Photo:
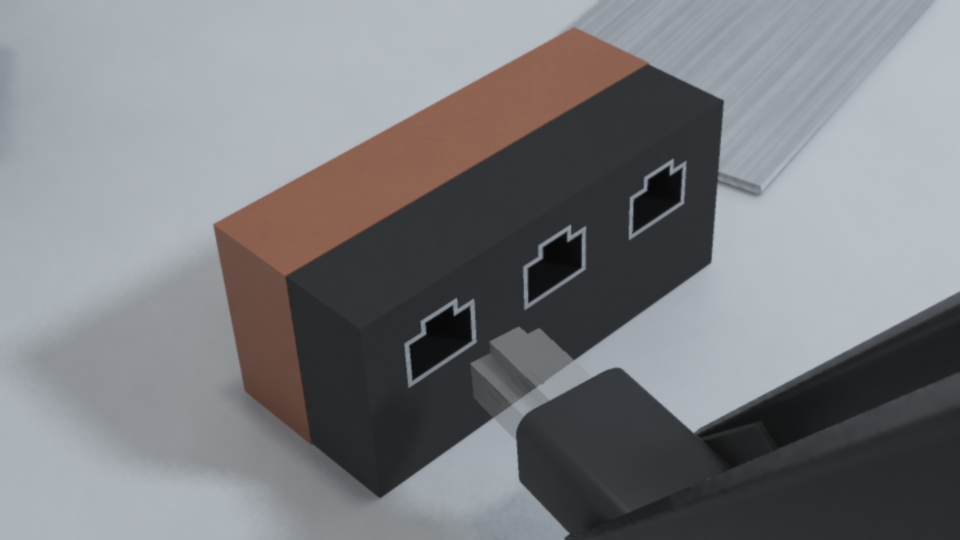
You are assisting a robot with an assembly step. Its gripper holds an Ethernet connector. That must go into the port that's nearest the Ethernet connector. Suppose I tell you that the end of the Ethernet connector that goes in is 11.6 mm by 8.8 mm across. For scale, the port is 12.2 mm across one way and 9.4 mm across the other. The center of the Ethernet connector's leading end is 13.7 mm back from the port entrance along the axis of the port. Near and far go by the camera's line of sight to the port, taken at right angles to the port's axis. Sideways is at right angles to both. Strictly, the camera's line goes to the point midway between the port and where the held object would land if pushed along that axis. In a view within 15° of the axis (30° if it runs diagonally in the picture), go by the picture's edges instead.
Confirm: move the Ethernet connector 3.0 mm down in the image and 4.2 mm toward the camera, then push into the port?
Not yet. That move goes the wrong way. Swing the Ethernet connector's back end 8° up in the image and 6° away from the camera, pivoting on its tip. Move the Ethernet connector 3.0 mm down in the image and 4.2 mm away from the camera. Then guide it straight in.
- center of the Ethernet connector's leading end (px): (505, 361)
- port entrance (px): (441, 342)
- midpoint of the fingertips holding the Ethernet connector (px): (633, 506)
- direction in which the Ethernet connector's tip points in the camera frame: [-0.56, -0.51, 0.65]
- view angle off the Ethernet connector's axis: 52°
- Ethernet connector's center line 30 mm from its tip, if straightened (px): (668, 472)
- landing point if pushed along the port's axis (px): (439, 316)
